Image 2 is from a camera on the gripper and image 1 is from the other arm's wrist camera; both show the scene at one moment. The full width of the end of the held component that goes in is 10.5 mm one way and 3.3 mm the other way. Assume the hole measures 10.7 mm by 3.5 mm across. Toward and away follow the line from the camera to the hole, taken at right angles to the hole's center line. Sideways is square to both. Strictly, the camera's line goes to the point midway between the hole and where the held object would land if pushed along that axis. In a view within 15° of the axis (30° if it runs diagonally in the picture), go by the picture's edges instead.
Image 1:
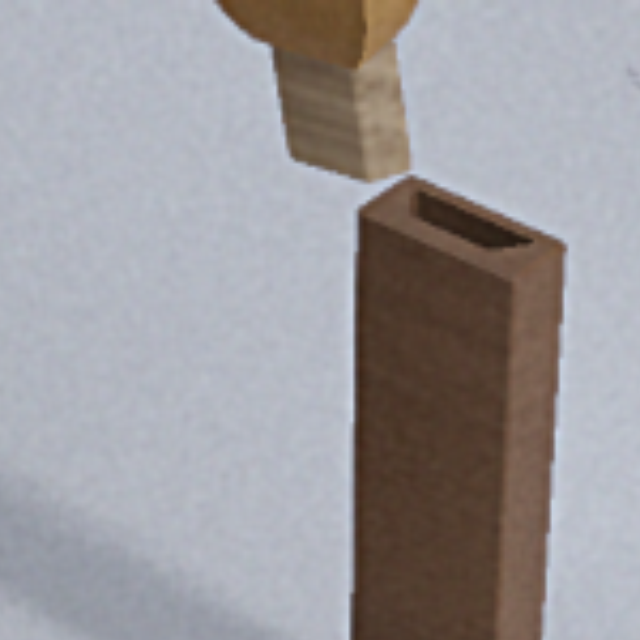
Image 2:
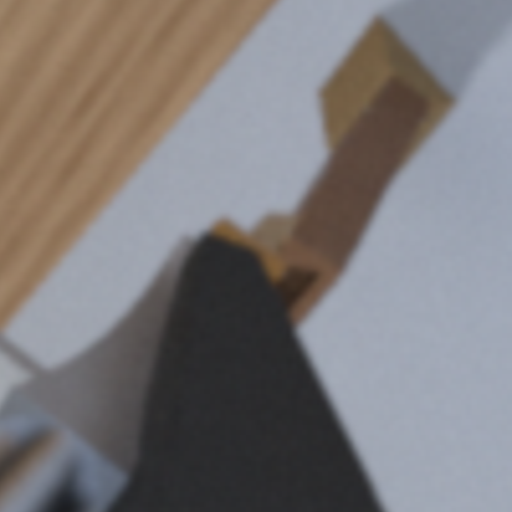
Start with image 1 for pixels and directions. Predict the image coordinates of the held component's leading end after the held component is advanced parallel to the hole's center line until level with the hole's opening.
(341,217)
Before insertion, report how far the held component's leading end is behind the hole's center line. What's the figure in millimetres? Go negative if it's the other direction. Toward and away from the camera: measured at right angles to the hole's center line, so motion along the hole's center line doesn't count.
-0.6
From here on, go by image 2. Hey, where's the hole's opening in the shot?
(283,296)
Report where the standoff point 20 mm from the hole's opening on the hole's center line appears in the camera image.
(225,394)
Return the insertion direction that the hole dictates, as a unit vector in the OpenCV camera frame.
[0.36, -0.46, 0.81]
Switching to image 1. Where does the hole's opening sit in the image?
(462,223)
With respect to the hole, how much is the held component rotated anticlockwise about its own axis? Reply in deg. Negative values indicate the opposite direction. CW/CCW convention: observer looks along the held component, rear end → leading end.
+2.1
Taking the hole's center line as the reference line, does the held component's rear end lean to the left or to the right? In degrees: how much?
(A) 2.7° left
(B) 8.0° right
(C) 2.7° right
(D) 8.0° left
D
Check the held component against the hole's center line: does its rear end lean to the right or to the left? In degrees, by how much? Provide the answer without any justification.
Left, 8.0°
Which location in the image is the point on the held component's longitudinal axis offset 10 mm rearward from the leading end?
(322,40)
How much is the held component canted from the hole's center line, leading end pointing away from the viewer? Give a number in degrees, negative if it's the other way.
+0.3
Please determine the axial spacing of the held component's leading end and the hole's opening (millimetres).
4.7 mm
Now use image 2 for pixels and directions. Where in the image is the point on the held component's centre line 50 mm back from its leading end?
(54,469)
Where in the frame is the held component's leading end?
(263,243)
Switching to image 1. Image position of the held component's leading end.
(341,162)
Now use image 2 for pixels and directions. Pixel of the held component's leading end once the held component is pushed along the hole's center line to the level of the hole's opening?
(276,224)
